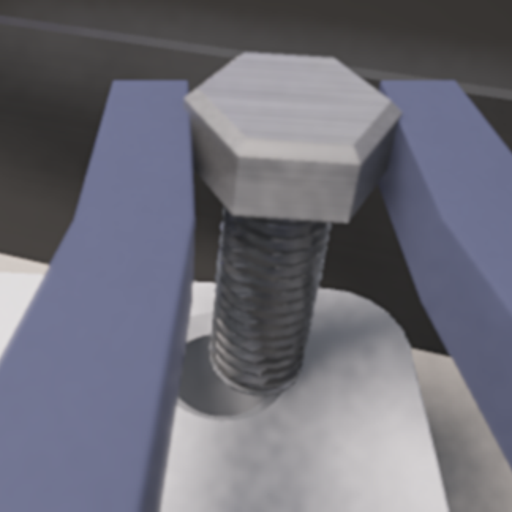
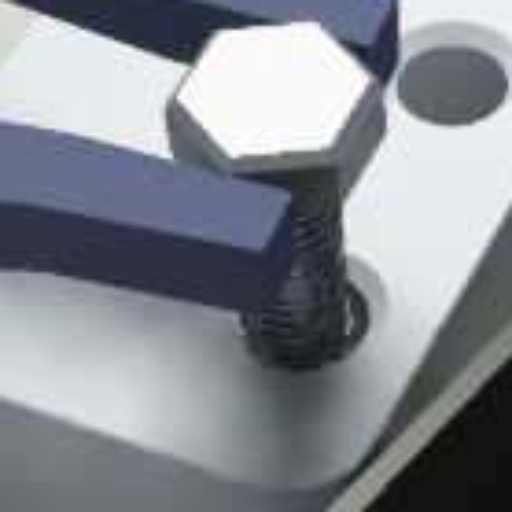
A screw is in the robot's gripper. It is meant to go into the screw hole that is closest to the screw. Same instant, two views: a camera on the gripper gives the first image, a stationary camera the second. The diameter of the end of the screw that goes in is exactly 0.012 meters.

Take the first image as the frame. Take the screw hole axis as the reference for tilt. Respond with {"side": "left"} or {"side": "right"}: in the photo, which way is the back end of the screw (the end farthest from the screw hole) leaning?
{"side": "right"}
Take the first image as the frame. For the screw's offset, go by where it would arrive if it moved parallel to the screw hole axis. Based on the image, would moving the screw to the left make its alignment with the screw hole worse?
No
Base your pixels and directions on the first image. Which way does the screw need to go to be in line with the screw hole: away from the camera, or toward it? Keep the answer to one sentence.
It needs to go toward the camera.
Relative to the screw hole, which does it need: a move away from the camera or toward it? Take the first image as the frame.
toward
